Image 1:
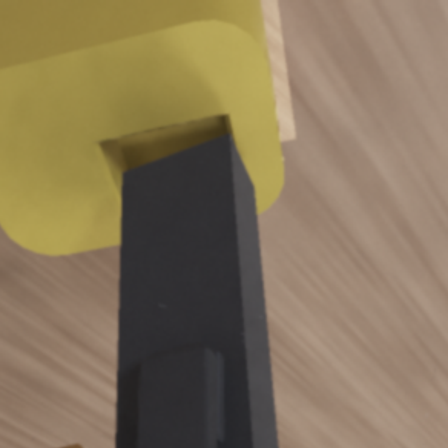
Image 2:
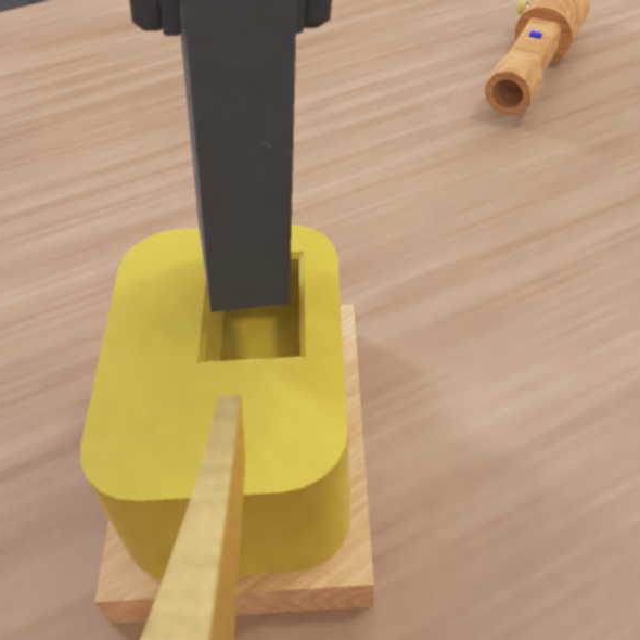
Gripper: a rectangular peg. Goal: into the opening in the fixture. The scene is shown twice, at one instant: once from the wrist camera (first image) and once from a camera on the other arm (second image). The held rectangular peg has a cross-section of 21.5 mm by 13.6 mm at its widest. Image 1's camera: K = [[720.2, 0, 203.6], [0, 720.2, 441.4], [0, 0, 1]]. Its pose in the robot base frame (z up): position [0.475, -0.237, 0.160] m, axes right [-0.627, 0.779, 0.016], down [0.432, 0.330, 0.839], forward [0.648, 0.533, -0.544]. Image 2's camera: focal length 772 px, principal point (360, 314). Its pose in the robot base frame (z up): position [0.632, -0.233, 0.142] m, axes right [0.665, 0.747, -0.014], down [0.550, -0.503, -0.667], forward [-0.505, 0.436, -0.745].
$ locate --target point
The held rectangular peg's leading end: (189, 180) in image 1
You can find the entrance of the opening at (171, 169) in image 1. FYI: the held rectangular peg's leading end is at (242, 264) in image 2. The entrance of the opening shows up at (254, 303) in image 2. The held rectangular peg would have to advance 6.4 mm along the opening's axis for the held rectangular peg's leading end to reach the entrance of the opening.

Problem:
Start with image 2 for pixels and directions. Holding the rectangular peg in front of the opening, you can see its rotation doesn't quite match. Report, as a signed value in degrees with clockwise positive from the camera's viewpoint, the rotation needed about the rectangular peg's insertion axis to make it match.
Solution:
+10 degrees
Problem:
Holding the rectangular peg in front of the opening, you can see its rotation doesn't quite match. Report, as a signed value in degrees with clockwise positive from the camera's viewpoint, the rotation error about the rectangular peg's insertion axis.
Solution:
-10 degrees
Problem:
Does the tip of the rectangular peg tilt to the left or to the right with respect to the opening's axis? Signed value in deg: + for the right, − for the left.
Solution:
-6
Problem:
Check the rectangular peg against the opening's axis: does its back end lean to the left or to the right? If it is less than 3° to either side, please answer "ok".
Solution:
Right
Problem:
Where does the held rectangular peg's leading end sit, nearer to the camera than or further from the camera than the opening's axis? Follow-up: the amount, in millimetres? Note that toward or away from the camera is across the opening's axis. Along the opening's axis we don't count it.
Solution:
4 mm further
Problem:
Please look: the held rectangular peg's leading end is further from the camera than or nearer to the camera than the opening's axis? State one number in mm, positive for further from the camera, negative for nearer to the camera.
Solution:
4
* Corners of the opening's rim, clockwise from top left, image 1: (98, 145), (224, 118), (240, 191), (125, 214)
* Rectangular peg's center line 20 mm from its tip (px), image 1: (192, 261)
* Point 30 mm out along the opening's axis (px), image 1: (170, 278)
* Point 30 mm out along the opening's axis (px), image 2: (231, 171)
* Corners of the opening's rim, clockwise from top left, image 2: (213, 259), (299, 254), (299, 353), (203, 358)
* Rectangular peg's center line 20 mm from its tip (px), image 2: (238, 175)
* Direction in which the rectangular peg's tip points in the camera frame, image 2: [-0.08, 0.67, 0.74]
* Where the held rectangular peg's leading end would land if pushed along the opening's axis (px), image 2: (246, 288)
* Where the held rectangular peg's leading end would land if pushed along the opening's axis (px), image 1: (189, 158)
